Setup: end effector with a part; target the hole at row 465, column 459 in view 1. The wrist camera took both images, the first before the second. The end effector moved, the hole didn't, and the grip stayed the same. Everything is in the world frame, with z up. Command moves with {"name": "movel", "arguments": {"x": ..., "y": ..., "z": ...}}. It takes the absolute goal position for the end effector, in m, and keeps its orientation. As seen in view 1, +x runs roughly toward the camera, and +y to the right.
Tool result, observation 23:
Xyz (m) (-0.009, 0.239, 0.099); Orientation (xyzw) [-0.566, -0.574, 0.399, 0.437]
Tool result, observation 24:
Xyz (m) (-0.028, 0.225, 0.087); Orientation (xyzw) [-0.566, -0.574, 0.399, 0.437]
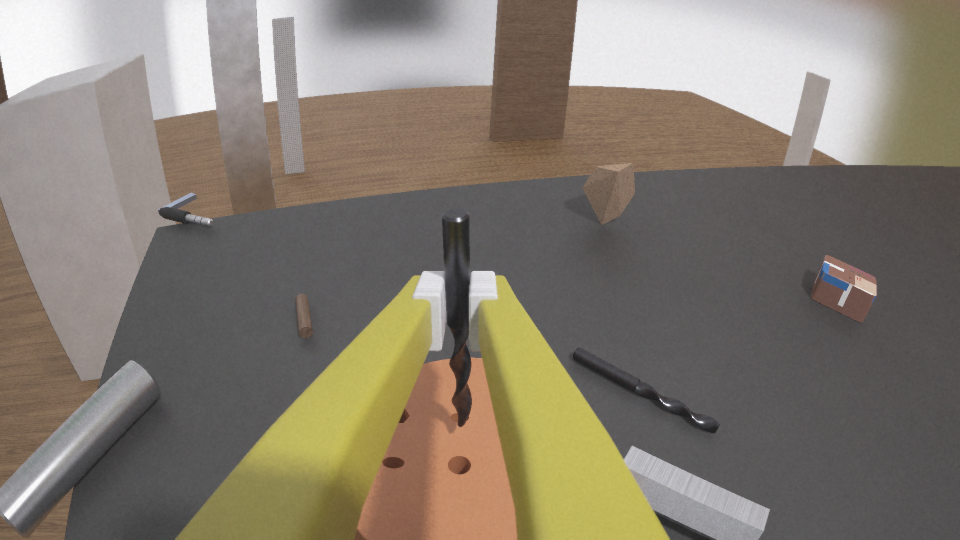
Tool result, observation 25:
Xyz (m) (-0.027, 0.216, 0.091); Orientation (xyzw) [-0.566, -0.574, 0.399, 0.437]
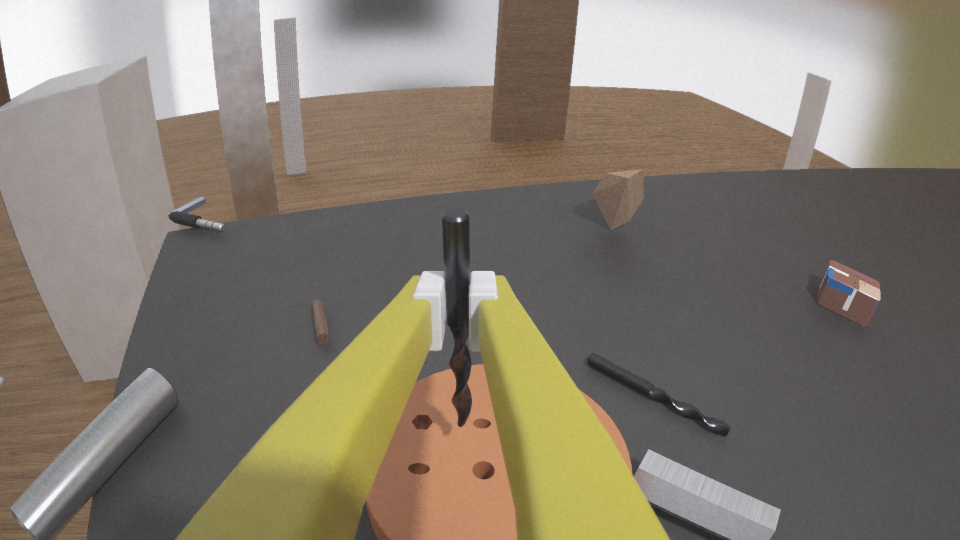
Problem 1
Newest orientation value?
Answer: [-0.566, -0.574, 0.399, 0.437]
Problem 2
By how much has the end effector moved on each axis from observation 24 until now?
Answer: (0.001, -0.009, 0.004)
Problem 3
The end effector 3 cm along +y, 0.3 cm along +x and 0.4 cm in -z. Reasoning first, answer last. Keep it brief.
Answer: Now at (-0.027, 0.216, 0.091)
Move by (0.003, 0.030, -0.004)
x: -0.027 + 0.003 = -0.024
y: 0.216 + 0.030 = 0.246
z: 0.091 - 0.004 = 0.087
Answer: {"name": "movel", "arguments": {"x": -0.024, "y": 0.246, "z": 0.087}}
